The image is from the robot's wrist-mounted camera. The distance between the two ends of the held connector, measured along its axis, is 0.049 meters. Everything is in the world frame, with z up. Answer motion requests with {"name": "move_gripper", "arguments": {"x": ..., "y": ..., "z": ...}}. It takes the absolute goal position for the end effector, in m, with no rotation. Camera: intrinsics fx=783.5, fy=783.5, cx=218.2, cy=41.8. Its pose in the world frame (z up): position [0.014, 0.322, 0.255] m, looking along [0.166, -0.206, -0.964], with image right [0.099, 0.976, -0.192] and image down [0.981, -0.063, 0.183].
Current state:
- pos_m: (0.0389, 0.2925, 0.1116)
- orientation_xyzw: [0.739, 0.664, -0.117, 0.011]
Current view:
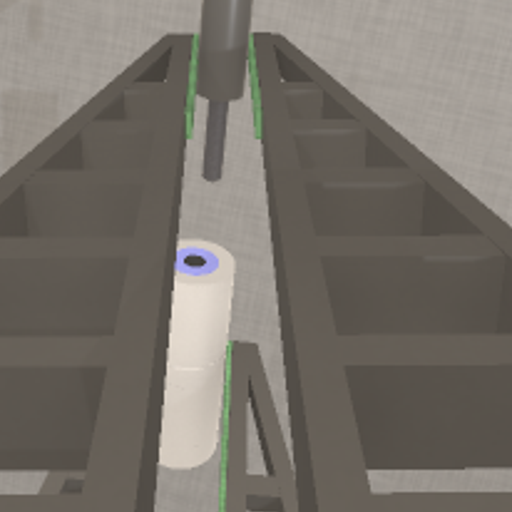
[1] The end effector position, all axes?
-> (0.0389, 0.2925, 0.1116)
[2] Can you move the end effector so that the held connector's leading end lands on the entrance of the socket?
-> {"name": "move_gripper", "arguments": {"x": 0.0565, "y": 0.2870, "z": 0.1106}}
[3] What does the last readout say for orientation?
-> [0.739, 0.664, -0.117, 0.011]
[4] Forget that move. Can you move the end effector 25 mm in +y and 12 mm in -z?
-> {"name": "move_gripper", "arguments": {"x": 0.0389, "y": 0.3175, "z": 0.0996}}
